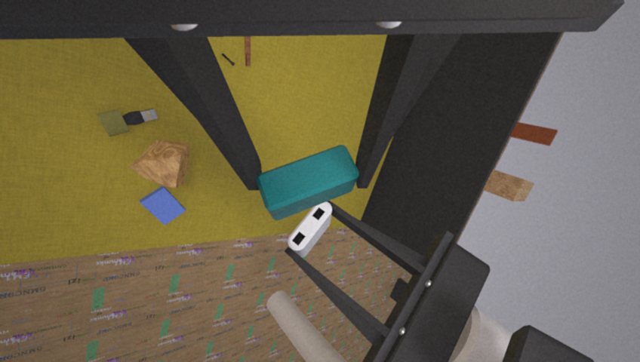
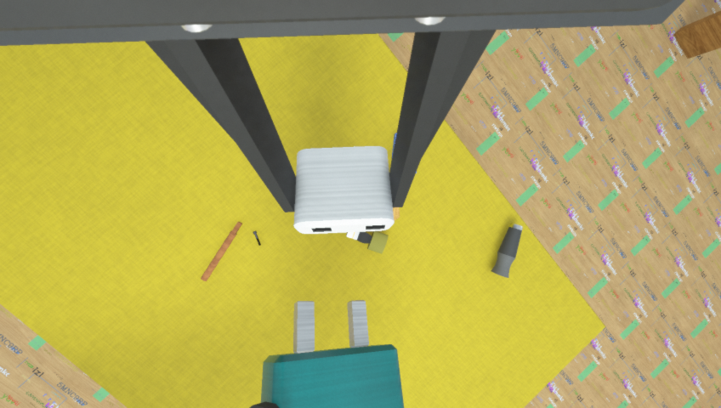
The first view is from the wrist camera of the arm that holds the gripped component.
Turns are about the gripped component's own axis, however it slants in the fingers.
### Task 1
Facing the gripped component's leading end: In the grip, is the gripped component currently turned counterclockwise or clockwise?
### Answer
Clockwise

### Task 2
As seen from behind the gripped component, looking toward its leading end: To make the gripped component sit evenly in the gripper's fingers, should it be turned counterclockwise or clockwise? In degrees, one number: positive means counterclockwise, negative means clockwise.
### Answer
-22

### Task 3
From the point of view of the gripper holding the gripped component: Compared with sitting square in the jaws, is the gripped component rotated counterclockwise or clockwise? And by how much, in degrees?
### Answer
Counterclockwise, 22 degrees

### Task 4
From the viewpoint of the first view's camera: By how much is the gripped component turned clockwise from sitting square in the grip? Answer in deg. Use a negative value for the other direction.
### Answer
-22
